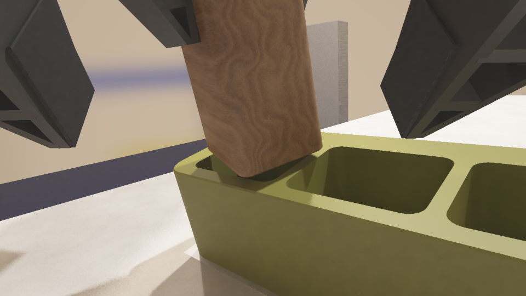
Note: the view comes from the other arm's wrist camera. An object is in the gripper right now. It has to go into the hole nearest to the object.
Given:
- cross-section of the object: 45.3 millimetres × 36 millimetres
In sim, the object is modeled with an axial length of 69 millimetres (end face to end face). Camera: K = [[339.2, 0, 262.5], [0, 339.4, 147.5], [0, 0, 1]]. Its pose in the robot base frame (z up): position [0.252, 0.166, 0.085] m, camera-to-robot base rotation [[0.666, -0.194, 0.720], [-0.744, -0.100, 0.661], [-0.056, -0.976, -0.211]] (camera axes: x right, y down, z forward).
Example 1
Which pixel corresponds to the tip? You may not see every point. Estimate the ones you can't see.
[261, 148]

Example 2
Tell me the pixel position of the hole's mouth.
[255, 155]

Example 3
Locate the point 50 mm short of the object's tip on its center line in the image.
[235, 25]

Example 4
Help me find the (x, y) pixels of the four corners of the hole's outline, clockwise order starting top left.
[190, 166], [246, 135], [323, 144], [269, 183]

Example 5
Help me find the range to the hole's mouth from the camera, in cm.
14.8 cm

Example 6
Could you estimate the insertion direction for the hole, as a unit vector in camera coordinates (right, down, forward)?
[0.19, 0.92, 0.35]

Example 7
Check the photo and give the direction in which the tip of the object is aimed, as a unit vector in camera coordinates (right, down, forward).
[0.19, 0.92, 0.35]

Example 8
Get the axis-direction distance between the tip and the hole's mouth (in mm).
4 mm

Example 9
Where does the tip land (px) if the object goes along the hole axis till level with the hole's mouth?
[263, 156]

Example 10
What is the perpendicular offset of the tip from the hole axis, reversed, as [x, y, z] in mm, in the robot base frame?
[-0.1, 4.1, 0.0]

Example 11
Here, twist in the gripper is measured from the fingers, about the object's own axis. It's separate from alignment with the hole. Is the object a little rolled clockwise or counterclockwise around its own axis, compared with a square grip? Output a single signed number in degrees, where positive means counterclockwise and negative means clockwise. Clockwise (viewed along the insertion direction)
-12

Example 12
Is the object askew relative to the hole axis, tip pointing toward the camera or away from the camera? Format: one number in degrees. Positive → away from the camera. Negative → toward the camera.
0

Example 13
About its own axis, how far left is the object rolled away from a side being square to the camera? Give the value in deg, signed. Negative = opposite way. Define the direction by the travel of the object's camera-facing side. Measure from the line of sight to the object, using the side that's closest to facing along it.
-22

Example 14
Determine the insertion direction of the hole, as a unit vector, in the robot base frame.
[0.20, 0.00, -0.98]

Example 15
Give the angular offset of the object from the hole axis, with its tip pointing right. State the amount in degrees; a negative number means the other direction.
0

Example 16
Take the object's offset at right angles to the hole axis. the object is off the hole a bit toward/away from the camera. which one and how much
toward, 3 mm

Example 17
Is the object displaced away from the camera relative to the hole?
No

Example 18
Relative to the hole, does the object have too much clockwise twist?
Yes.
